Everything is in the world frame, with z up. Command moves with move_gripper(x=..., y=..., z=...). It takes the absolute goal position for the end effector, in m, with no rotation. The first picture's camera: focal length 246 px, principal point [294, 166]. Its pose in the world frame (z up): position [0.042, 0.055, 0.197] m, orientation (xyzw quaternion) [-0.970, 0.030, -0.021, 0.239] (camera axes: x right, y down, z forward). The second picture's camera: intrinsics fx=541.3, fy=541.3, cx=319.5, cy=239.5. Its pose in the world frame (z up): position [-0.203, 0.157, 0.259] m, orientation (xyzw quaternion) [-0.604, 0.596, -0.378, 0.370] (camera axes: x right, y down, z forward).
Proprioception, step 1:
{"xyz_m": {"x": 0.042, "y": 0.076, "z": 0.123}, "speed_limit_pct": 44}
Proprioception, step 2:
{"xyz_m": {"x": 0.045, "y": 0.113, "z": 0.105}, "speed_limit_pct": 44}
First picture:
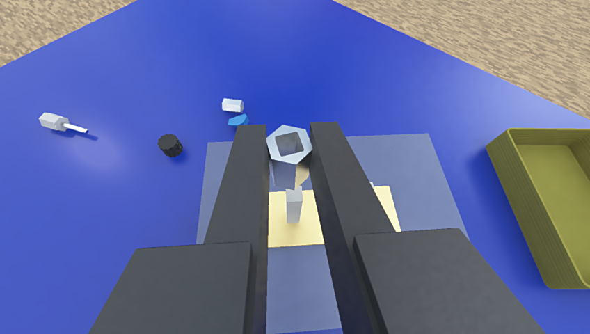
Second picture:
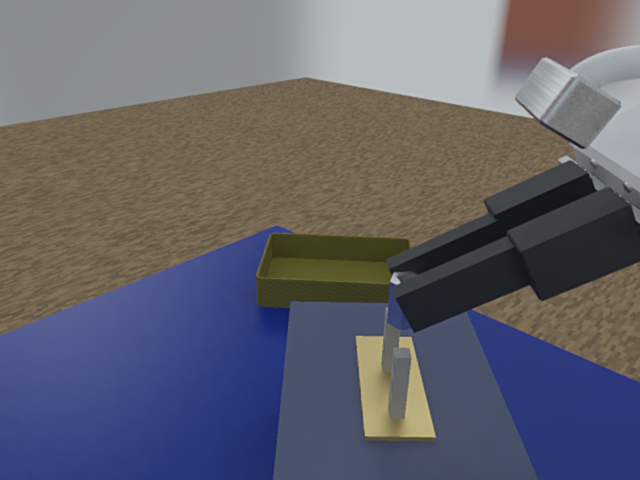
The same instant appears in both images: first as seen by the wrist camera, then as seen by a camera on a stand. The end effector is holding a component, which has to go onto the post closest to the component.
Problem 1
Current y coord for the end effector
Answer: 0.113 m
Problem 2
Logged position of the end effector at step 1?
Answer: {"x": 0.042, "y": 0.076, "z": 0.123}
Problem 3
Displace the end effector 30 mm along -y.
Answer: move_gripper(x=0.045, y=0.083, z=0.105)
